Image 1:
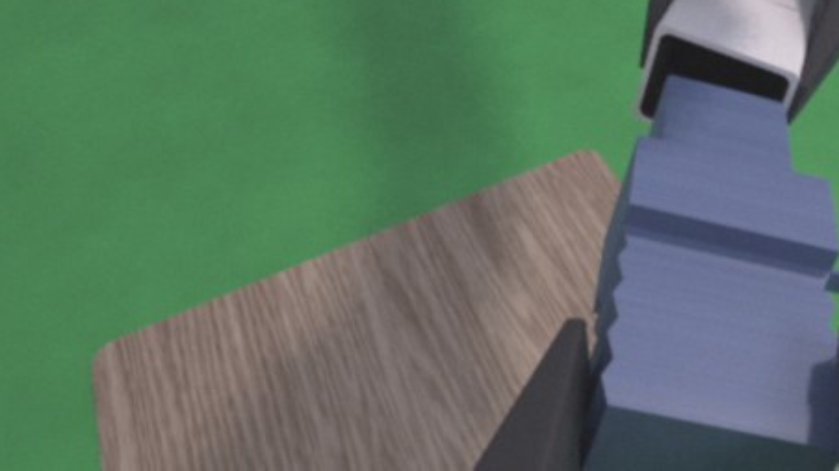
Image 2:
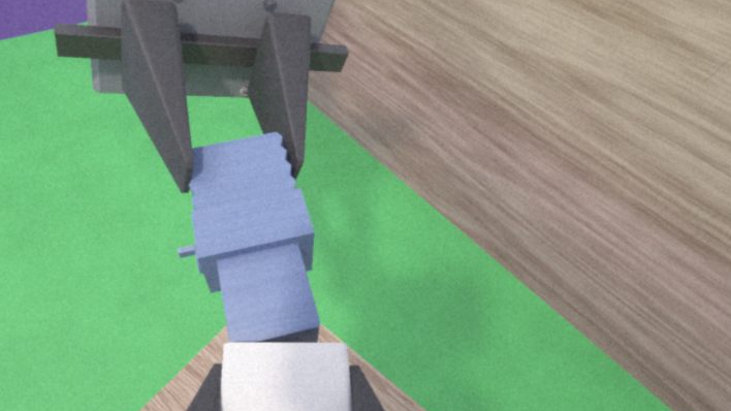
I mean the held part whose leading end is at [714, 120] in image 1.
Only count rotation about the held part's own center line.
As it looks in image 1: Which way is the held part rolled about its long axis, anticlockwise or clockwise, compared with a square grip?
clockwise
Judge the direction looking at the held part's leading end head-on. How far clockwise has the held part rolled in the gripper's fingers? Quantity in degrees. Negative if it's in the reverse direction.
-16
